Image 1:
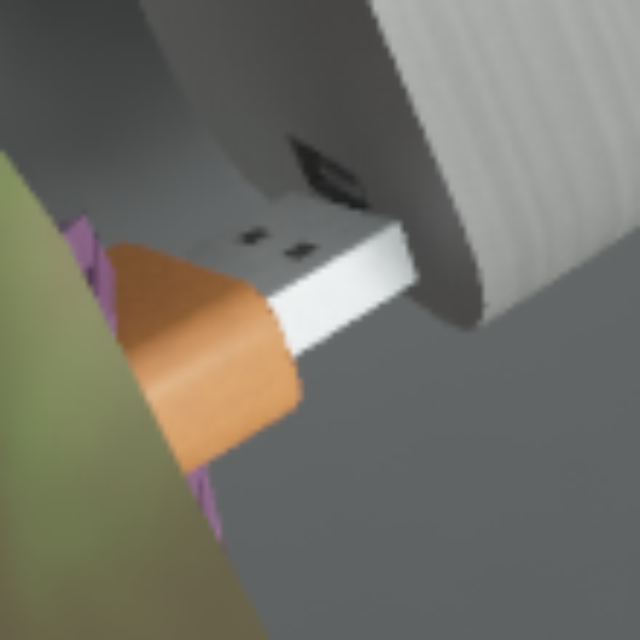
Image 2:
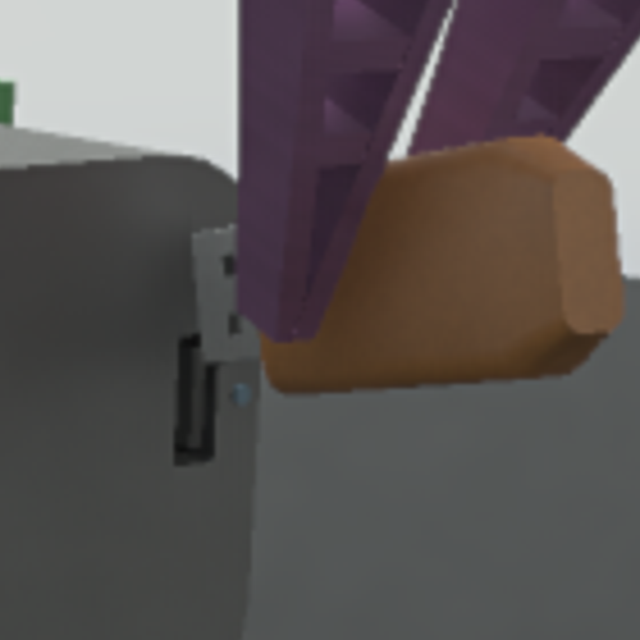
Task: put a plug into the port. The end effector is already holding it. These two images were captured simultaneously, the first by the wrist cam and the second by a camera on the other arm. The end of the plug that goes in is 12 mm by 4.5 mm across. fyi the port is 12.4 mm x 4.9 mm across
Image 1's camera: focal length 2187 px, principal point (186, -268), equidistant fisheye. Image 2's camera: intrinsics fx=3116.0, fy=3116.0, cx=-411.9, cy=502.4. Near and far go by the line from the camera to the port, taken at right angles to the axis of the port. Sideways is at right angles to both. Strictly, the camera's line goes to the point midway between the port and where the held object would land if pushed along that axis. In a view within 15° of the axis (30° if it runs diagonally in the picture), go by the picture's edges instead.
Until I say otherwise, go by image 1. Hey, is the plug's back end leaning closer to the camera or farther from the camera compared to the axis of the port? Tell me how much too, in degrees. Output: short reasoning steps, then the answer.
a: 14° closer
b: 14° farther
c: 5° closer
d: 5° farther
If it were straight, the plug would be seen about 76° from end-on
It's seen about 62° from end-on
Its back end leans 76 - 62 = 14° closer to the camera, so its tip points farther from the camera
Final answer: a
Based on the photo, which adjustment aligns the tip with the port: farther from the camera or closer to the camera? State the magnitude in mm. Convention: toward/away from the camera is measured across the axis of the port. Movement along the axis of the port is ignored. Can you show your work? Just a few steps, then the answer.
Image 1: tip at (354, 234), port at (332, 181)
Image 2: tip at (216, 297), port at (196, 399)
Let g be the gap along the axis, d the offset away from image 1's camera, and s the offset downward in image 1
s ≈ 3.8 mm
In image 1 it looks 0.5 mm out along the axis: 0.97 g + 0.24 d = 0.5
In image 2 it looks -9.5 mm across the axis (down is positive): 0.73 d - 0.68 s = -9.5
Solving: g = 2.9 mm, d = -9.5 mm
Final answer: farther, 9.5 mm
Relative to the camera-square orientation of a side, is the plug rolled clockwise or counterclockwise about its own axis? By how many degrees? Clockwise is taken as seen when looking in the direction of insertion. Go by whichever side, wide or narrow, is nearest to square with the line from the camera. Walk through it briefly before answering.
Across its tip, its midline runs from (344, 204) to (363, 263)
Square to the camera, that would run from (336, 204) to (371, 263)
So it's rolled about 27° clockwise
Final answer: clockwise, 27°
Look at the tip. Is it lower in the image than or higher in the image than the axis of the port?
lower
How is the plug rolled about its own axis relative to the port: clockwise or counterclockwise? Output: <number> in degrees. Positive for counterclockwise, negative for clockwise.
0
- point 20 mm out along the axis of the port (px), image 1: (84, 323)
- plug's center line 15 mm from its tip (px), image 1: (171, 341)
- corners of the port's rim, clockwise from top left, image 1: (284, 131), (356, 175), (382, 235), (310, 187)
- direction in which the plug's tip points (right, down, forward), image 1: [0.79, -0.34, 0.51]
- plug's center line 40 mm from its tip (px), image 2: (504, 261)
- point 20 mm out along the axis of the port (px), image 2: (348, 439)
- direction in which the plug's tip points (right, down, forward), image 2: [-0.39, 0.01, 0.92]
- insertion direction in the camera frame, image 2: [-0.50, -0.20, 0.84]
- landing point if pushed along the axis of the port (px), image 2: (195, 292)
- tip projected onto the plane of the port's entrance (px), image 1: (390, 212)
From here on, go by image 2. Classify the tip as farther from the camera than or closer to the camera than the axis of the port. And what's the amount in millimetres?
closer, 3.5 mm
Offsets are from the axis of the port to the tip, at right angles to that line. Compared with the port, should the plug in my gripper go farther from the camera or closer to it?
It should go farther from the camera.
